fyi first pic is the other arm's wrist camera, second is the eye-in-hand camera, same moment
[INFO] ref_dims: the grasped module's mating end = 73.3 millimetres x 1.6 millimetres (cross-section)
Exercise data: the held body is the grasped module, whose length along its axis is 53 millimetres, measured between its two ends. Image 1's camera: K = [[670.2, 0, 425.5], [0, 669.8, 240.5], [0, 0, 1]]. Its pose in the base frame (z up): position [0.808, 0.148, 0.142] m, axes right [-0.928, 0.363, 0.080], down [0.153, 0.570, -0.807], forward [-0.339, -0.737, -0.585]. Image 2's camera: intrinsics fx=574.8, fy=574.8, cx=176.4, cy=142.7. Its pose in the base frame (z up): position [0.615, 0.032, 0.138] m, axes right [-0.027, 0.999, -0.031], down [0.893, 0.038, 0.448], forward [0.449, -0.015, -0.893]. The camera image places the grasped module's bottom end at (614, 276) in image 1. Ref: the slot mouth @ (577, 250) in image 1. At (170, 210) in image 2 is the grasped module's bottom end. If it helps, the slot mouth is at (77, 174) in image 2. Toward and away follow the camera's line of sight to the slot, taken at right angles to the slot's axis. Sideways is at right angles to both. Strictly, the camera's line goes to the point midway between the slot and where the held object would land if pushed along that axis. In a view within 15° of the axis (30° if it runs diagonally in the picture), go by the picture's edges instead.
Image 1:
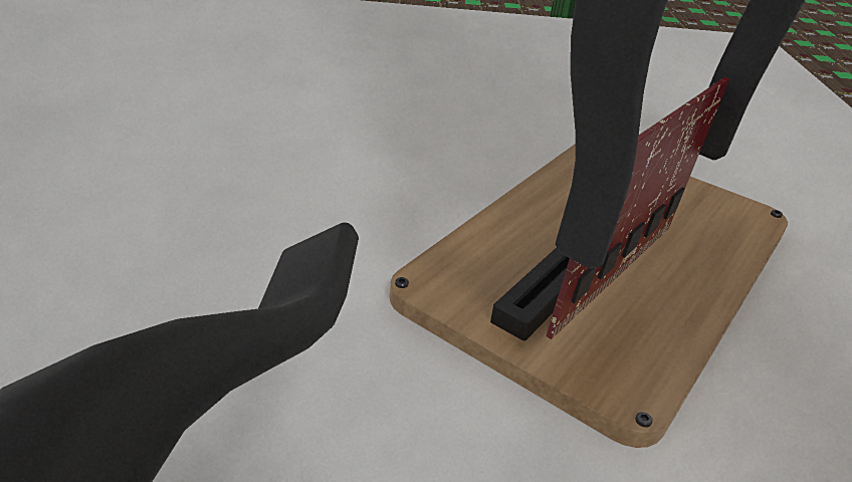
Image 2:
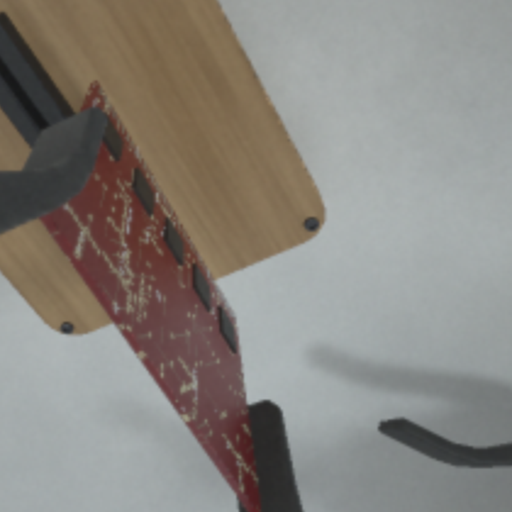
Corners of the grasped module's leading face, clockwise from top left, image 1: (548, 333), (662, 228), (666, 231), (553, 337)
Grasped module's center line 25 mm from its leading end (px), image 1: (639, 206)
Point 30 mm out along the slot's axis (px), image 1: (598, 171)
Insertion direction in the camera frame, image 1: [-0.08, 0.81, 0.58]
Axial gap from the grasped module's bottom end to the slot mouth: 0.0085 m
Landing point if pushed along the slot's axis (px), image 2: (171, 192)
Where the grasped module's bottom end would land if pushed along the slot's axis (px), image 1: (607, 298)

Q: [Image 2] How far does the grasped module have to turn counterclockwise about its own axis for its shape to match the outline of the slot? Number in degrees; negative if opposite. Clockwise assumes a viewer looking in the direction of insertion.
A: 3

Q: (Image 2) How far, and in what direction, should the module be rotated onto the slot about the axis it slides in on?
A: 3 degrees counterclockwise

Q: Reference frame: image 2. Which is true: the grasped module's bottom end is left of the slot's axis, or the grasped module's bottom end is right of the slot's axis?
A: Right

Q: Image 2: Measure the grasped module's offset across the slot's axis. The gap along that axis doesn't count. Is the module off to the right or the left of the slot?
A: It's off to the right.

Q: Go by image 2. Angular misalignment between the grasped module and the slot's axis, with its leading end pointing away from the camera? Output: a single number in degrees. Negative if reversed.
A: 1

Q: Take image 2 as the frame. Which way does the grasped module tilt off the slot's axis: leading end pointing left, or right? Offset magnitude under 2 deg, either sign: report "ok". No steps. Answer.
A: ok

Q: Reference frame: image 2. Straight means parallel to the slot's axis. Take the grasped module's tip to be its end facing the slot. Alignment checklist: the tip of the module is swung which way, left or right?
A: left

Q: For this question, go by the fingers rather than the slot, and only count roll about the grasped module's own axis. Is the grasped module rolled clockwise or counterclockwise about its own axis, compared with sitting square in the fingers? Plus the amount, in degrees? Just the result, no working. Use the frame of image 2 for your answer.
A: 0 deg

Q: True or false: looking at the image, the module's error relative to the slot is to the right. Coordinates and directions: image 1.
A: True

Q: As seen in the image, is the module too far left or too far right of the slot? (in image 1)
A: Too far right

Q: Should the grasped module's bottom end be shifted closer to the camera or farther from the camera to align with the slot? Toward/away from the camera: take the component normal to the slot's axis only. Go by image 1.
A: Farther
